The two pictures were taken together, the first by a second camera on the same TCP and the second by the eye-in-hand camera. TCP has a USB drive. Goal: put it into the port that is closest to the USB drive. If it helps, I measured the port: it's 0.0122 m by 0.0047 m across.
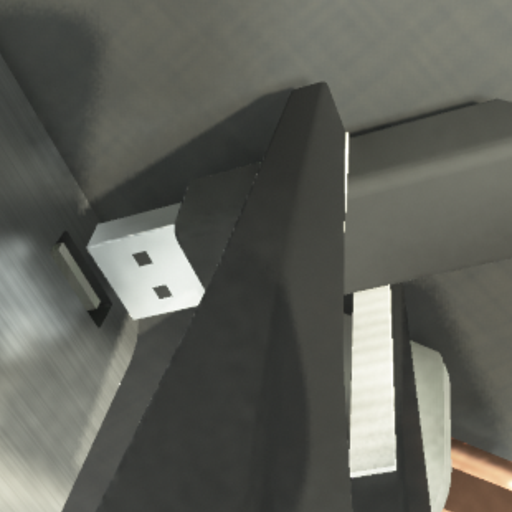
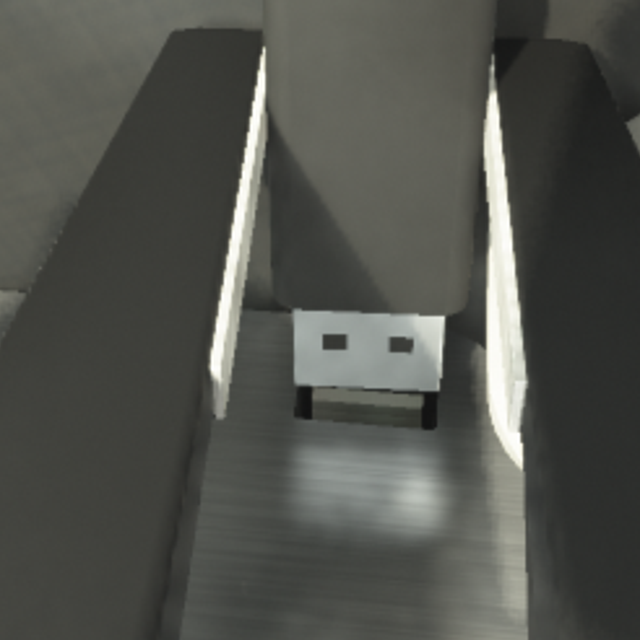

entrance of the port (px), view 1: [82, 279]
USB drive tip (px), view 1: [114, 273]
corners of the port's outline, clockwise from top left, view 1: [65, 228], [112, 304], [99, 329], [49, 252]
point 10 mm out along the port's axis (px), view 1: [154, 264]
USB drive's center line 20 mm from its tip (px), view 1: [269, 235]
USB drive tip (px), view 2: [367, 368]
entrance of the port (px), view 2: [366, 400]
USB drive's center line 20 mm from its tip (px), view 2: [372, 190]
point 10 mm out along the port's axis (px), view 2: [366, 327]
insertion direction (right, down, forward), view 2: [0.02, 0.79, 0.61]
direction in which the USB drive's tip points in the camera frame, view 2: [0.00, 0.83, 0.56]
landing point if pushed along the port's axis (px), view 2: [367, 400]
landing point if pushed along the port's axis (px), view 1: [82, 280]
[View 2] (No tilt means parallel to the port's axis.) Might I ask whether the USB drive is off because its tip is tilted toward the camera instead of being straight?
Yes
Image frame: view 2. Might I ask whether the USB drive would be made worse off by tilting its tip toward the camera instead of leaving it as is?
Yes
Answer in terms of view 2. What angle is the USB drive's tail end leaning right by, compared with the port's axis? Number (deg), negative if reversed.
1
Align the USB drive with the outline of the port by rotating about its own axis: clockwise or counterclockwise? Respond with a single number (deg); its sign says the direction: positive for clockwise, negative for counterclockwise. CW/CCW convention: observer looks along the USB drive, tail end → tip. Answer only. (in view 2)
3
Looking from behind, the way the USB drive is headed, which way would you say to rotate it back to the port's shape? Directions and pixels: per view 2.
Clockwise.
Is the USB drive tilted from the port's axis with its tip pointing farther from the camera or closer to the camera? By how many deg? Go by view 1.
3° closer
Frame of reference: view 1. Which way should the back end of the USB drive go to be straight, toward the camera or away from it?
Toward the camera, by 3°.
